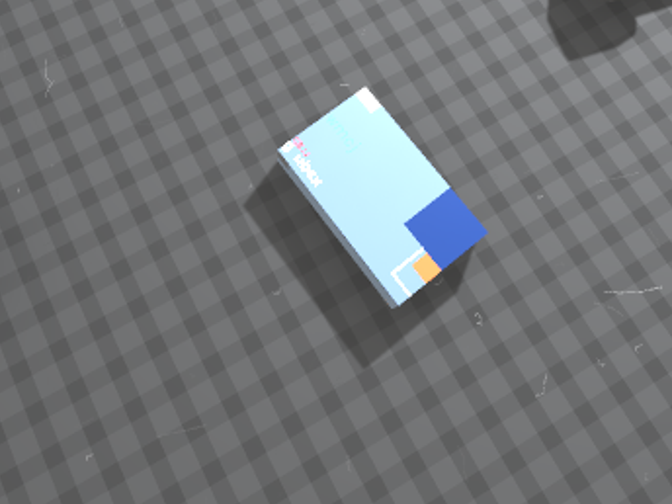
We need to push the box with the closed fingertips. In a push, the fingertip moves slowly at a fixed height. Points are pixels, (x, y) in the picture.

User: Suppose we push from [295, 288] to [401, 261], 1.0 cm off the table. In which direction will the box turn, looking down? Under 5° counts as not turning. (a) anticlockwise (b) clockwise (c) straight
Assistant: a

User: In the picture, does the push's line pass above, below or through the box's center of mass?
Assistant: Below it

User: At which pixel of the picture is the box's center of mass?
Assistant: [378, 195]

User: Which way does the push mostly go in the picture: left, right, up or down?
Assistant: right
